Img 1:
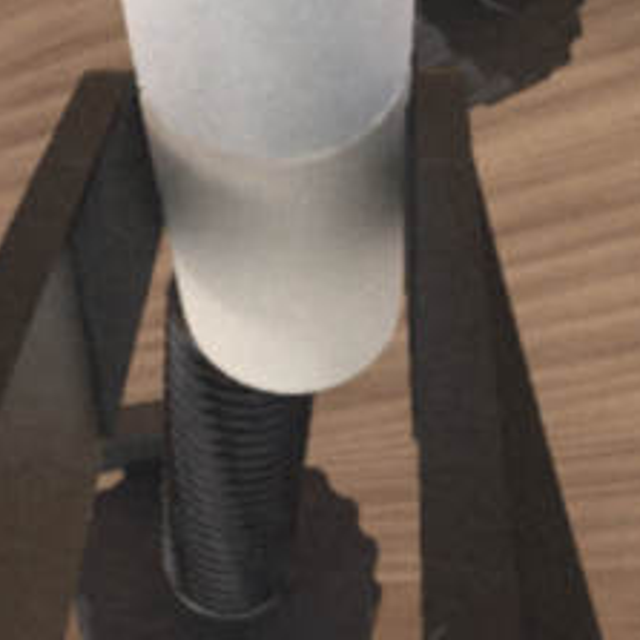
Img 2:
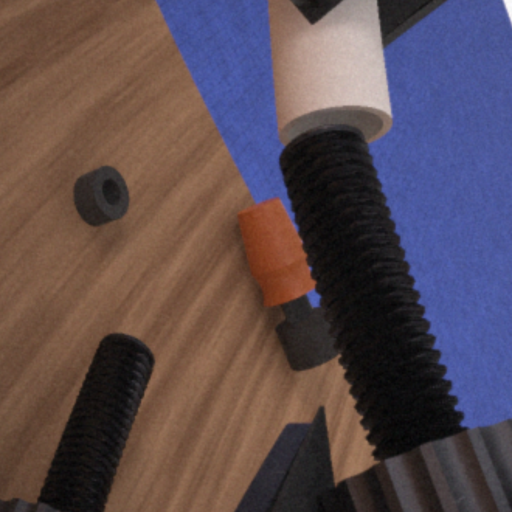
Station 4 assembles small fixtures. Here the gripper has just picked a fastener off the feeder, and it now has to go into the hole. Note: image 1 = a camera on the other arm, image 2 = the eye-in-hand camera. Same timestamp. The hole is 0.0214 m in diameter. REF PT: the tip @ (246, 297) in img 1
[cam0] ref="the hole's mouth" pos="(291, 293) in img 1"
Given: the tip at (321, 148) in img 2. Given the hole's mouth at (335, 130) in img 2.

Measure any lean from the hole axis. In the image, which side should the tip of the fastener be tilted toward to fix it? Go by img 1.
Left
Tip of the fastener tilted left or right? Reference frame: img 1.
Right
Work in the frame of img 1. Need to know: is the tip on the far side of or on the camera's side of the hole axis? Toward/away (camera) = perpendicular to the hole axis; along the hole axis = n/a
far side
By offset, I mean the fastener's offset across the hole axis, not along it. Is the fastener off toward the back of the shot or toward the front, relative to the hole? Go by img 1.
Toward the back
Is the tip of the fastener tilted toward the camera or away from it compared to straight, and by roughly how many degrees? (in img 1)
Away from the camera, 10°
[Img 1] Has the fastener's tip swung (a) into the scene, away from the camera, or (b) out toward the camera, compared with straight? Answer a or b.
a
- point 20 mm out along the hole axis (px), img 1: (298, 362)
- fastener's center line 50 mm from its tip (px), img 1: (231, 501)
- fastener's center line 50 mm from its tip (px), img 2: (392, 365)
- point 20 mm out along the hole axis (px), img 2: (347, 216)
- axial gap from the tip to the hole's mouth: 5.8 mm
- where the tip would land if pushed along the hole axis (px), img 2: (318, 123)
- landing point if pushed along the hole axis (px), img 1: (243, 275)
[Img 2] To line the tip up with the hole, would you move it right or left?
right
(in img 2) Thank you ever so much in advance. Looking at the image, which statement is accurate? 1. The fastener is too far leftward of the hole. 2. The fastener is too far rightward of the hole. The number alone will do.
1
